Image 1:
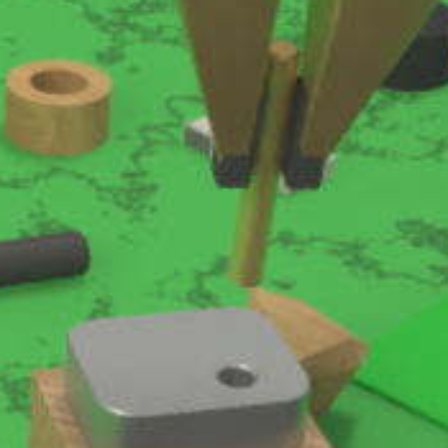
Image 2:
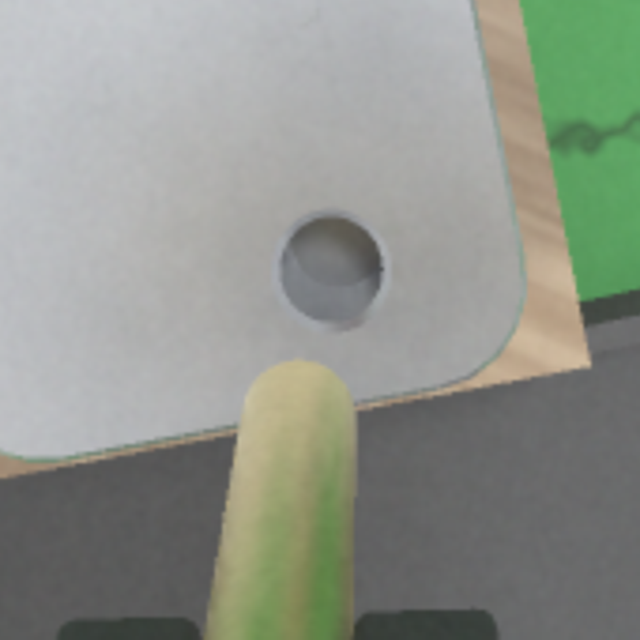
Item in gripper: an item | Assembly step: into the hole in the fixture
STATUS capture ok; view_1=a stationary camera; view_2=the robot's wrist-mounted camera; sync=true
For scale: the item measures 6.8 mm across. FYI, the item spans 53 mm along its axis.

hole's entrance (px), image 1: [236, 375]
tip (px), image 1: [245, 280]
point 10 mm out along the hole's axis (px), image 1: [240, 333]
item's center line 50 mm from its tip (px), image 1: [280, 64]
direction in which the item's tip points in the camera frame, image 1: [-0.05, 0.85, 0.53]
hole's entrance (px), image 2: [331, 271]
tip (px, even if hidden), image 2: [299, 411]
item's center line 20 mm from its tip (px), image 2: [284, 582]
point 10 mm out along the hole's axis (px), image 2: [324, 301]
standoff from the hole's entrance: 24.3 mm
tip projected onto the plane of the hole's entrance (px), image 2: [320, 317]
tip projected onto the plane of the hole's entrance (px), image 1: [235, 384]
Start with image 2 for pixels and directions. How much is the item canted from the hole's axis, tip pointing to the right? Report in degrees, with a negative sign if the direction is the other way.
-2
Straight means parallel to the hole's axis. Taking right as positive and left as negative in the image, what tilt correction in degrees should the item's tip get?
2°
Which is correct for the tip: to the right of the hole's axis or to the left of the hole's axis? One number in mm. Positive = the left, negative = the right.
0.8
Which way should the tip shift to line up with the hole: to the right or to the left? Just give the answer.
right
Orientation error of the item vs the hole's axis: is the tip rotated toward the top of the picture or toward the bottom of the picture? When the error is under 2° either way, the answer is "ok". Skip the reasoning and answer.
up
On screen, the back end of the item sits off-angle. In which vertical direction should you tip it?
Up
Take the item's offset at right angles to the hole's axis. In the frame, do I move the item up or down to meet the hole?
up
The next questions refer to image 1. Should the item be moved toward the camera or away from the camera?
away from the camera
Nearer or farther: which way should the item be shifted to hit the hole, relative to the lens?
Farther
